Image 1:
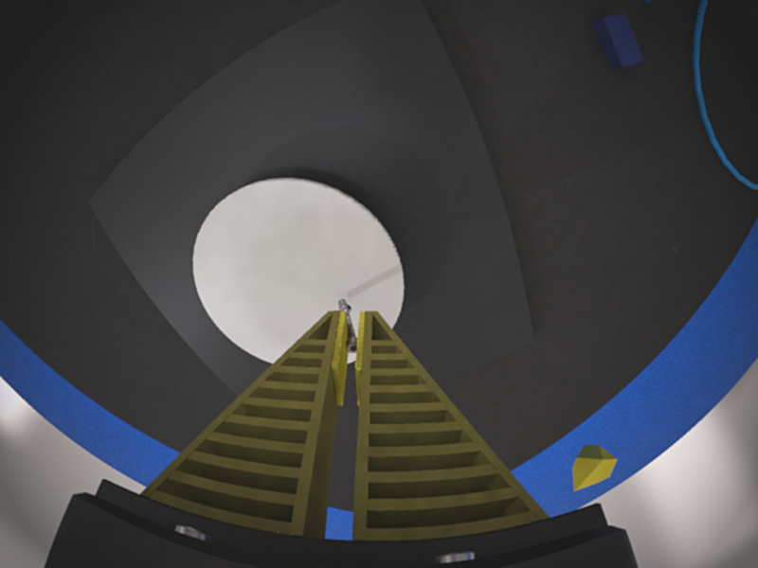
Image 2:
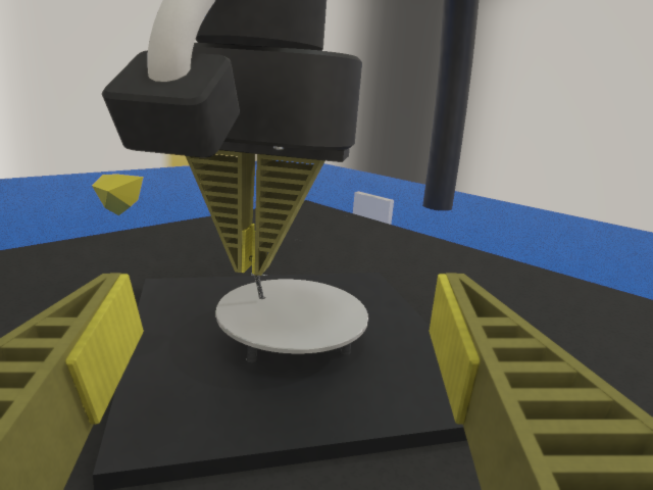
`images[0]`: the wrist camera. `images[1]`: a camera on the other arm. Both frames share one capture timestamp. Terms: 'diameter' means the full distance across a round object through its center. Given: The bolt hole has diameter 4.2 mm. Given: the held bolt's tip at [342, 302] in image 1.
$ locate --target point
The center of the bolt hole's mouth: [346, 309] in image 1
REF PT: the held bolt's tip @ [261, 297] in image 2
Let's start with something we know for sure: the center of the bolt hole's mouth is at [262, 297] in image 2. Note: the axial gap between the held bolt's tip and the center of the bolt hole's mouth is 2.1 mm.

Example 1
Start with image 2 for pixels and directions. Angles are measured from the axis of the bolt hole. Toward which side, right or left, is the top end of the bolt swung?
left

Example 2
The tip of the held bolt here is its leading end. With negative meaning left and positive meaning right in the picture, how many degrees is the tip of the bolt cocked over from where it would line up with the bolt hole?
13°

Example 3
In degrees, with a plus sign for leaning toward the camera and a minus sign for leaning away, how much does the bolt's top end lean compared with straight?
-5°

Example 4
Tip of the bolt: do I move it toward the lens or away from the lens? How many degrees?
Away from the lens, 5°

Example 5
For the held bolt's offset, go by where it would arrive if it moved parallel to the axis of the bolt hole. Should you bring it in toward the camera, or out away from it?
Out away from it

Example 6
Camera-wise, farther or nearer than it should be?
Nearer
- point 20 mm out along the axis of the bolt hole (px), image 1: [340, 344]
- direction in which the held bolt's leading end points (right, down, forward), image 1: [-0.24, -0.50, 0.83]
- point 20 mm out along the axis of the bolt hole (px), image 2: [263, 265]
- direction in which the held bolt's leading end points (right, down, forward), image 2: [0.16, 0.96, 0.24]
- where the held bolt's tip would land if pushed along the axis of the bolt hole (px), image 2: [261, 301]
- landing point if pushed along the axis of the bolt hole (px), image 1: [342, 299]

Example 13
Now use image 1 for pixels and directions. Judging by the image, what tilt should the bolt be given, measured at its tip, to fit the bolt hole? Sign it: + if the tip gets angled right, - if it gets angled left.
14°

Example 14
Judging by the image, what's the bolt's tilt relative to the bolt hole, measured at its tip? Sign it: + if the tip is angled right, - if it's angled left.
-14°

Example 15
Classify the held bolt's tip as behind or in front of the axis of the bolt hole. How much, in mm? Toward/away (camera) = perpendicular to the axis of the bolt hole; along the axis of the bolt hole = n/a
4.1 mm in front

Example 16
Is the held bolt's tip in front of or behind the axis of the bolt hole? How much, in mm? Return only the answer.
4.1 mm in front
